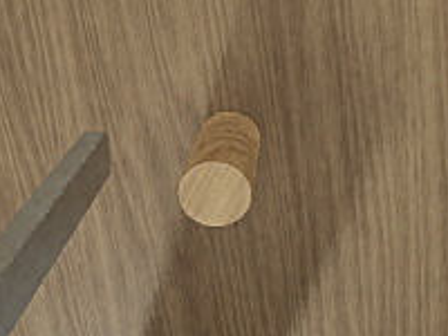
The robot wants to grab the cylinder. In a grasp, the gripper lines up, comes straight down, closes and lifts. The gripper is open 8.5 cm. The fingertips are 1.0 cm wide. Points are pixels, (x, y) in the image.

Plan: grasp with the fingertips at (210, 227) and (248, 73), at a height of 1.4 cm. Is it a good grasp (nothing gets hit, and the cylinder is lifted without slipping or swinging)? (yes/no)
yes
